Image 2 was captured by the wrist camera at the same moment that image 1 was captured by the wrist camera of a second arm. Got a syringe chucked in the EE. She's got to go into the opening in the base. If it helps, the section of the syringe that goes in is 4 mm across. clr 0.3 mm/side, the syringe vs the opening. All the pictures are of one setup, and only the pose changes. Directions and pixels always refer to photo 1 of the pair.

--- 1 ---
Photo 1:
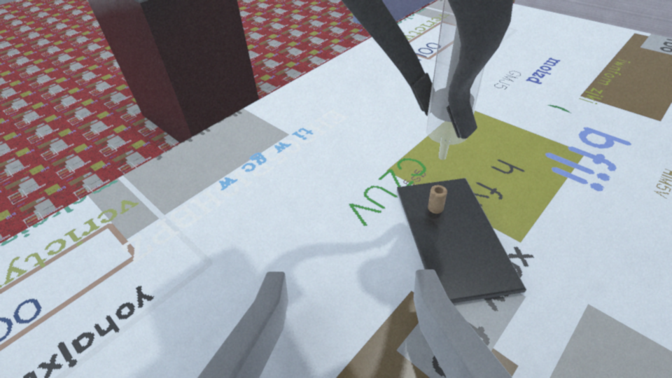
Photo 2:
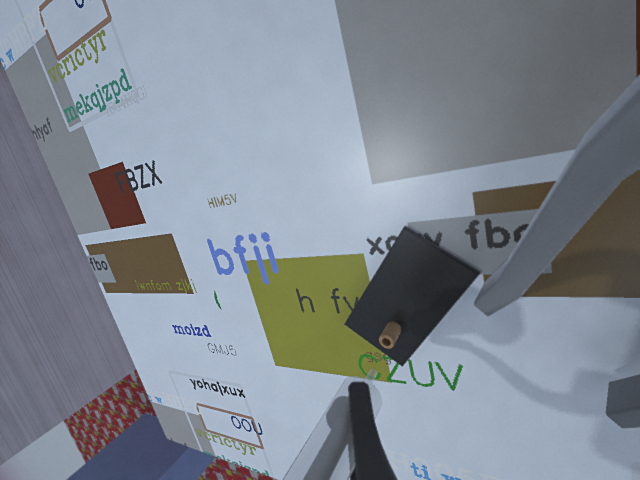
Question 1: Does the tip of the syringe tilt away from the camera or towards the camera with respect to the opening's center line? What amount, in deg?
0 deg

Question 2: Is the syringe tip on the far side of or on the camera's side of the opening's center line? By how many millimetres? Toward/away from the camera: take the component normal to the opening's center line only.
0 mm

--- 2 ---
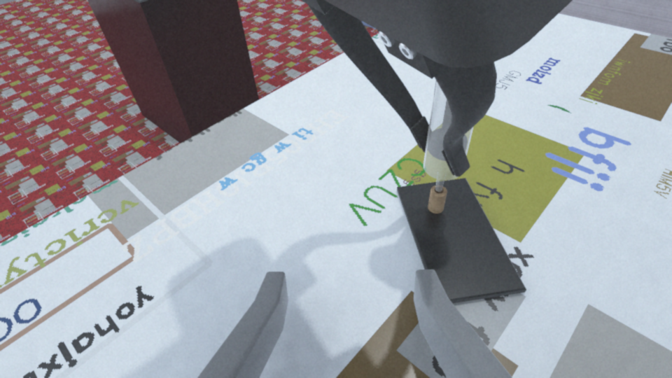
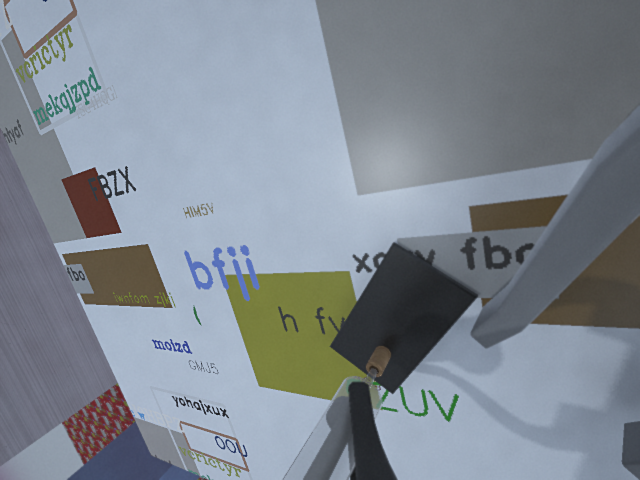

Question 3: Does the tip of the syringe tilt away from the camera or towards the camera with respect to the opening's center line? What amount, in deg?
0 deg

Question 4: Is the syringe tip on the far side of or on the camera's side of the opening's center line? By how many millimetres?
0 mm

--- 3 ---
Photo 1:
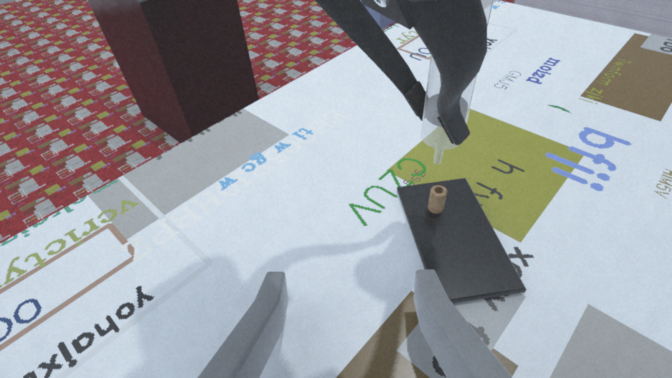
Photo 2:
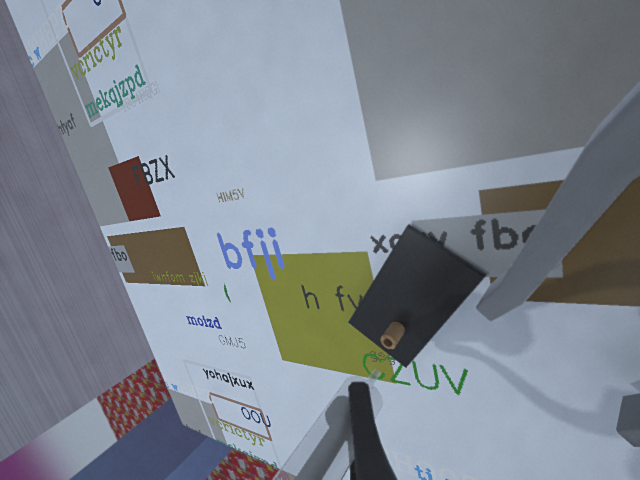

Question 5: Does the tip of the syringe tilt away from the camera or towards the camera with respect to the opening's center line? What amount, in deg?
0 deg

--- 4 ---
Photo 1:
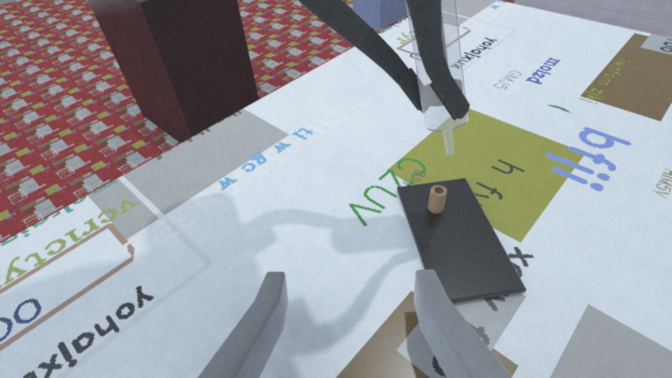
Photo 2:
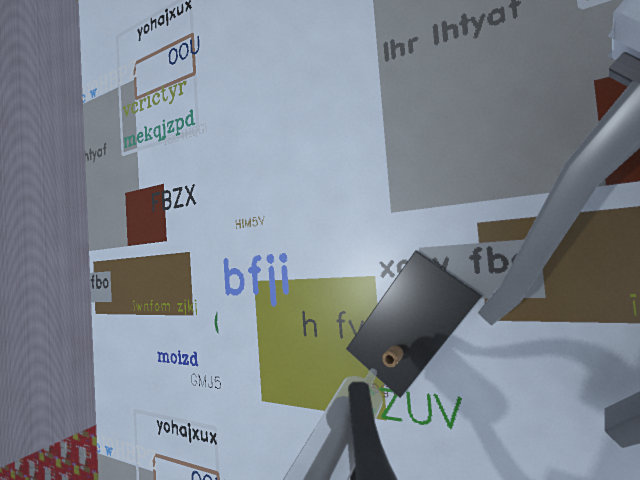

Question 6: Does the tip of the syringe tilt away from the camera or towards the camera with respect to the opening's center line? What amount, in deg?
Towards, 13 deg

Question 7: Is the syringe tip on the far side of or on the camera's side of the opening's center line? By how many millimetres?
Camera's side, 1 mm
